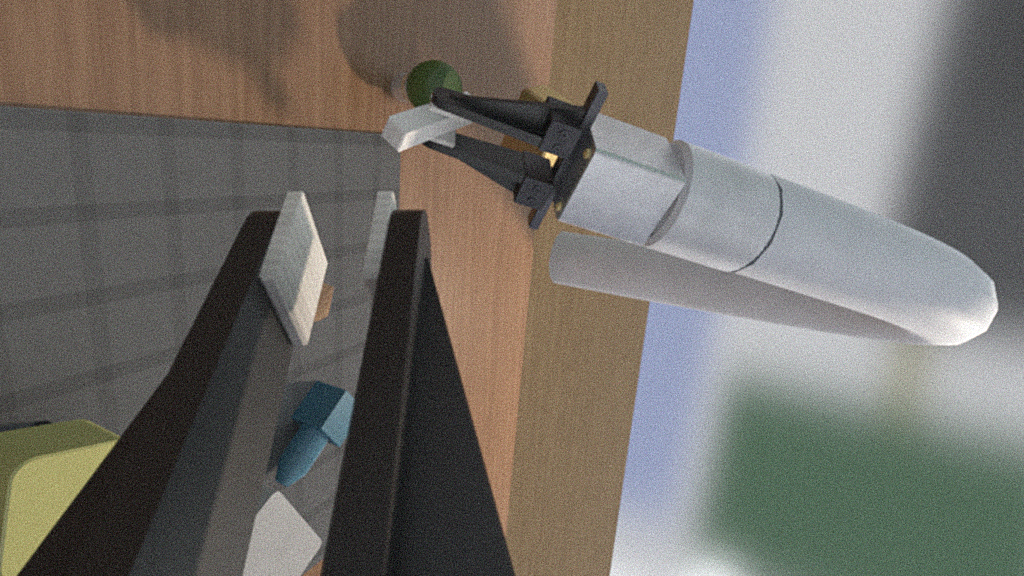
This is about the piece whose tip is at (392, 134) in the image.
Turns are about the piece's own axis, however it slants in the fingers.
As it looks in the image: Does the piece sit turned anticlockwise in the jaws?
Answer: no
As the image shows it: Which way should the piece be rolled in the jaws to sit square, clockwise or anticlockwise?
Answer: anticlockwise
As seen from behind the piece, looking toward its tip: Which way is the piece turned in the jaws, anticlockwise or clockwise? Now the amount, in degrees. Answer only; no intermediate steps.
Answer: anticlockwise, 9°
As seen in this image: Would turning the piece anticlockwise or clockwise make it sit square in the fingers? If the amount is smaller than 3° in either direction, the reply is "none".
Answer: anticlockwise
